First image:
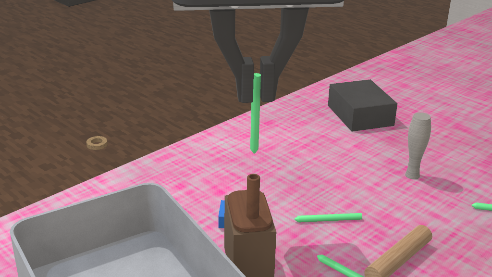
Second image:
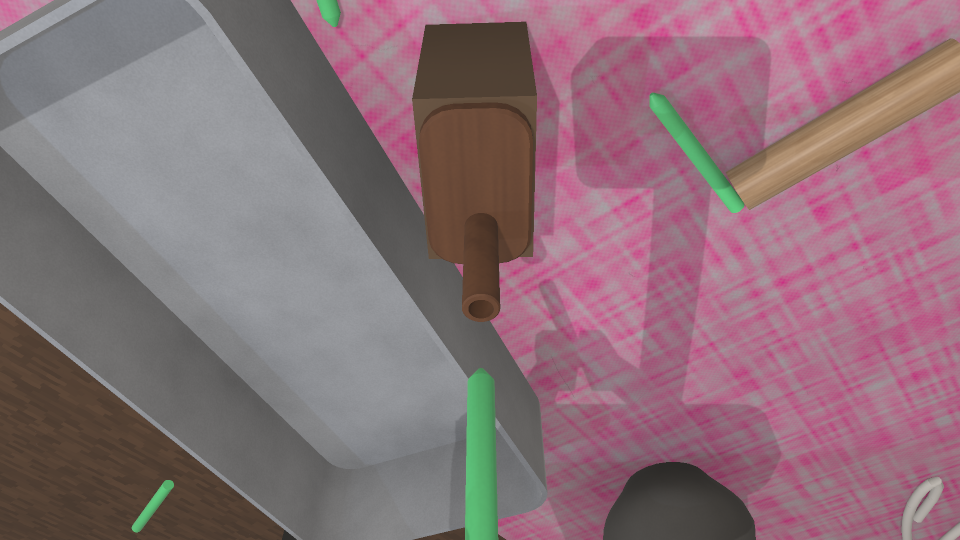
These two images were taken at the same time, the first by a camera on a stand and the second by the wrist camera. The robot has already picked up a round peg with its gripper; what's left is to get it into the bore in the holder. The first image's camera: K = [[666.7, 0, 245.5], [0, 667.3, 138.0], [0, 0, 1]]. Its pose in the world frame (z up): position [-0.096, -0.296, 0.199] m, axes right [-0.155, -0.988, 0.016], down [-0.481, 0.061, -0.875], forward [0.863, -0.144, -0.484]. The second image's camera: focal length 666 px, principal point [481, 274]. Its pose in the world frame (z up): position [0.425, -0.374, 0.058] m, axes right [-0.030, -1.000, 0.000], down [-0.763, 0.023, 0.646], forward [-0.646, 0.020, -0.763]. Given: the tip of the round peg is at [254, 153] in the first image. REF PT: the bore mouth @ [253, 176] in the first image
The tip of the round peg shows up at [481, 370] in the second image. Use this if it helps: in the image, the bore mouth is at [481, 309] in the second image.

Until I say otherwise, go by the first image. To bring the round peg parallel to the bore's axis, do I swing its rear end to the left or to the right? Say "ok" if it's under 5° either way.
ok
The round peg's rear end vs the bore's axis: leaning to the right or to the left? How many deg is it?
0°
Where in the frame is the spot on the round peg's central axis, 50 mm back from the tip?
[256, 89]
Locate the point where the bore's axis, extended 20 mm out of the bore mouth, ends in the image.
[254, 153]
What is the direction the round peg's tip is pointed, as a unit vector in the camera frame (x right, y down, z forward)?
[-0.02, 0.87, 0.49]
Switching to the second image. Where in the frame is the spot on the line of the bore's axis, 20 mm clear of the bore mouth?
[481, 370]
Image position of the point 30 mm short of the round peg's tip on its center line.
[481, 489]
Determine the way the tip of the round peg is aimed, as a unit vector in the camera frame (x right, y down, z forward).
[0.00, -0.65, 0.76]
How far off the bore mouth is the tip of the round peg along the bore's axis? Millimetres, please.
20 mm
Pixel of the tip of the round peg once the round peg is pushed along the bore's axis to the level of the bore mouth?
[481, 308]
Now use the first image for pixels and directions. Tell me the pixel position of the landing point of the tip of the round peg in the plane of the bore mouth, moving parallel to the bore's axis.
[253, 176]
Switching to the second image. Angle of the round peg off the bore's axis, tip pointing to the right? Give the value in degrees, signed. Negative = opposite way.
0
